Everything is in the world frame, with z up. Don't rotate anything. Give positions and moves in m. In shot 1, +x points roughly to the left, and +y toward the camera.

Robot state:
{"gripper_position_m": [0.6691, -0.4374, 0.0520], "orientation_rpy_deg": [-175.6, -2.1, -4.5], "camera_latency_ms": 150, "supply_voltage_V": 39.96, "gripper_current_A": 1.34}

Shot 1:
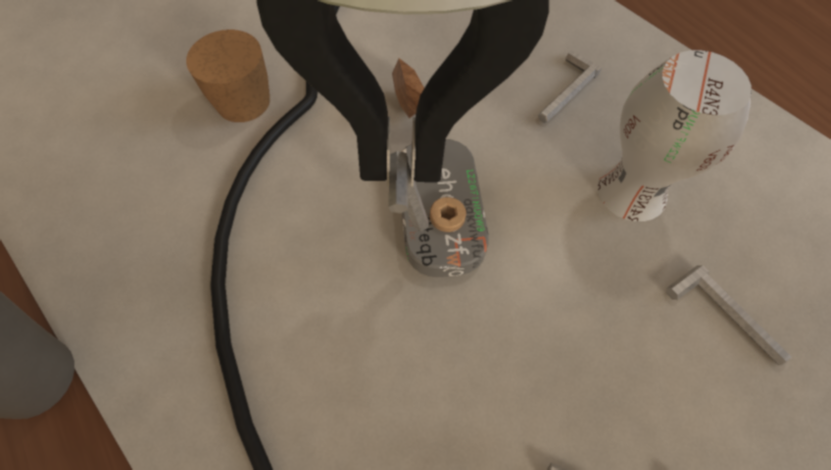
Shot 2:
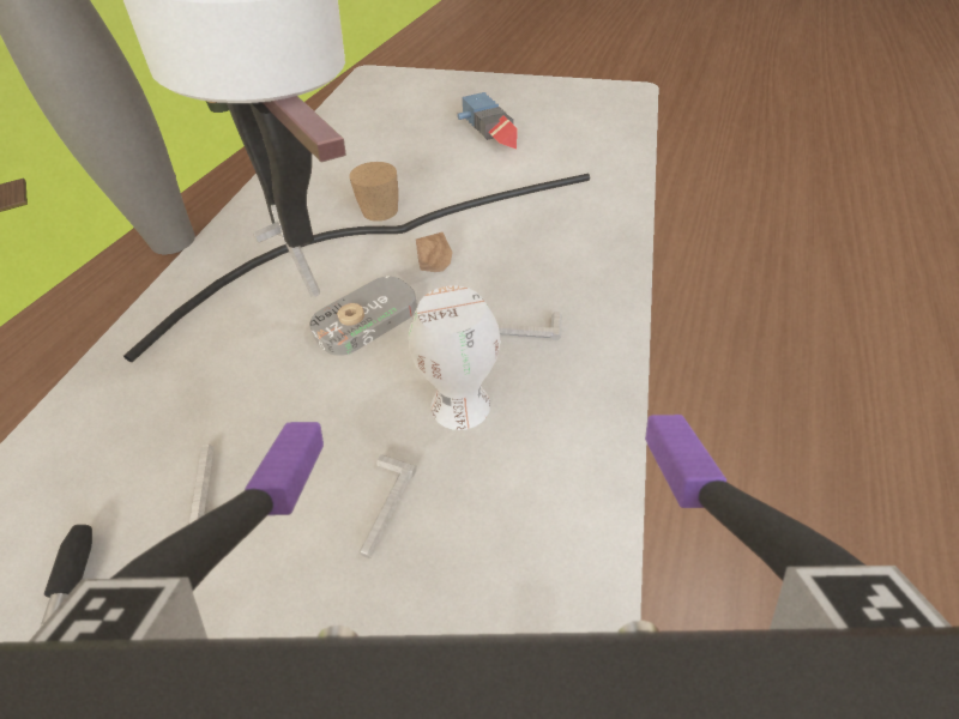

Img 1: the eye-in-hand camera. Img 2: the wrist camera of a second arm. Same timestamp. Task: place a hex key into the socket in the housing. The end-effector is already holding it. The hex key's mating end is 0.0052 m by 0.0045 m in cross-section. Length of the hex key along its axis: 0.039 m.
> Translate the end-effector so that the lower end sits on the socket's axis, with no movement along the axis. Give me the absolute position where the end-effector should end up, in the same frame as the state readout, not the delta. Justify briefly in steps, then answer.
Now at [0.6691, -0.4374, 0.0520]
Move by [-0.0102, -0.0102, 0.0000]
x: 0.6691 - 0.0102 = 0.6589
y: -0.4374 - 0.0102 = -0.4476
z: 0.0520 + 0.0000 = 0.0520
So: [0.6589, -0.4476, 0.0520]
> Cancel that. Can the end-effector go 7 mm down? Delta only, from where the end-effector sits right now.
[0.0000, 0.0000, -0.0070]
